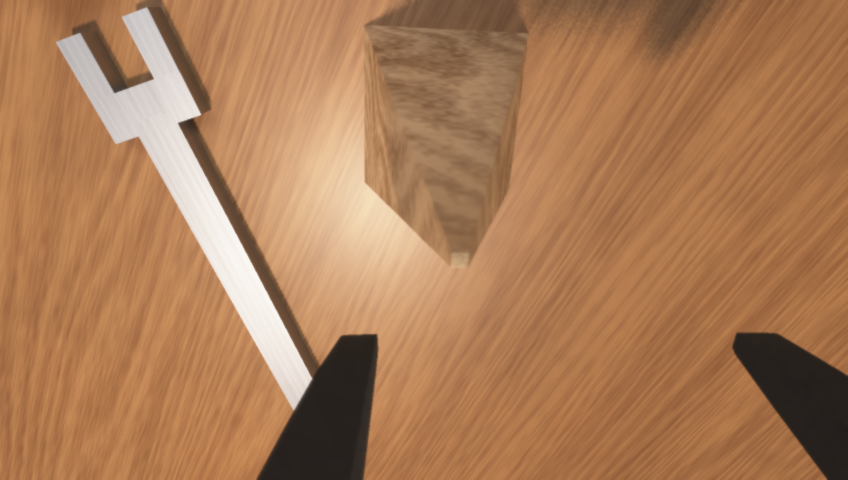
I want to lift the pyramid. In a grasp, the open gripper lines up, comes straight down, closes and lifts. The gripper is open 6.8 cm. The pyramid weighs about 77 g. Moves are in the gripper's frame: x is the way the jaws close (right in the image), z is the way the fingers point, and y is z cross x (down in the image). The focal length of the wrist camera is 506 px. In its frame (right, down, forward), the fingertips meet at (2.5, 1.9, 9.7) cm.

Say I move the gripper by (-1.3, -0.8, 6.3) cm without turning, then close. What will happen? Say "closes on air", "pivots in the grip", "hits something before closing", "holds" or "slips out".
holds
